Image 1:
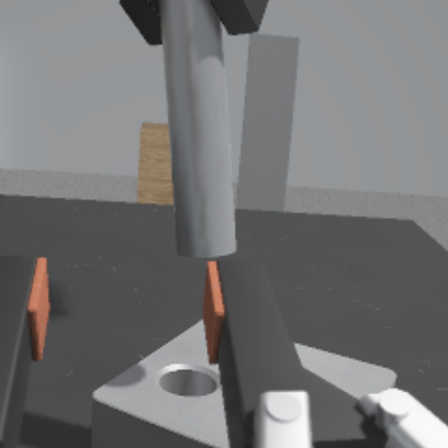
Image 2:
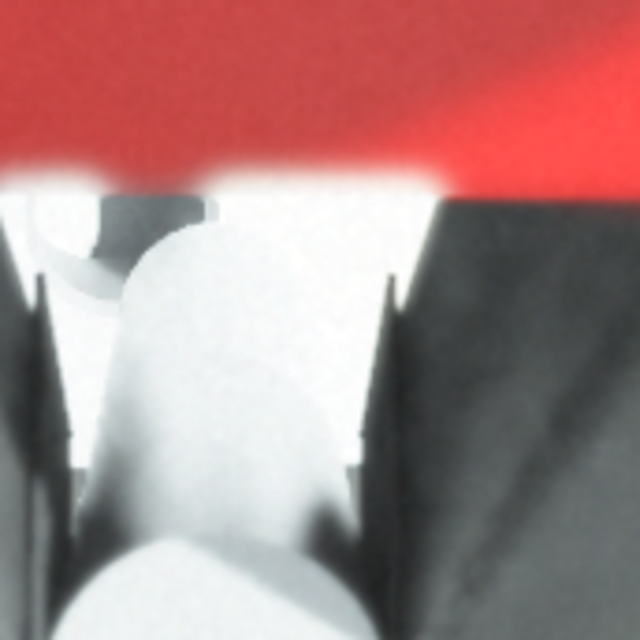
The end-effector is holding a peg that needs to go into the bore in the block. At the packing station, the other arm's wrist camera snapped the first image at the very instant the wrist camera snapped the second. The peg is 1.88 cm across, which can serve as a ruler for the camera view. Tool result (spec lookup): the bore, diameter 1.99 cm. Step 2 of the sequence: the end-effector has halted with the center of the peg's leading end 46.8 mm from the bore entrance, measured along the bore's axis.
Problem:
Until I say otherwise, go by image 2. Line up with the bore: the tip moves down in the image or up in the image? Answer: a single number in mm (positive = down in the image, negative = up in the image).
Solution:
0.5
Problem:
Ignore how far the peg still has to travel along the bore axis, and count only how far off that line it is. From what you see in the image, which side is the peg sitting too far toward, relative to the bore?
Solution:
The right
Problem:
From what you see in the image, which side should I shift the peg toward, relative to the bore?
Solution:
The left
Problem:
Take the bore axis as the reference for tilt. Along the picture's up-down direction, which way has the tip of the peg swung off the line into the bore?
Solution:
Downward
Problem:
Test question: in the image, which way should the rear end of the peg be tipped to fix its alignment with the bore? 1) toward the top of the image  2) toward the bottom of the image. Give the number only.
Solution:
2
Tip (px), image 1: [206, 251]
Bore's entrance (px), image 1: [188, 379]
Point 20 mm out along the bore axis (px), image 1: [192, 327]
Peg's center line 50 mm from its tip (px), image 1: [196, 92]
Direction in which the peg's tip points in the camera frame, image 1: [0.07, 0.99, 0.11]
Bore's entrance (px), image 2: [122, 218]
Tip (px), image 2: [215, 324]
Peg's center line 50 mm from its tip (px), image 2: [215, 467]
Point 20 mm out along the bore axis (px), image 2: [149, 262]
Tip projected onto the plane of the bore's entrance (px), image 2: [141, 213]
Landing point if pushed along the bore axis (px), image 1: [194, 380]
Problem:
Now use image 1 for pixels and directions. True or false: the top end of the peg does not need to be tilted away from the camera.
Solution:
True
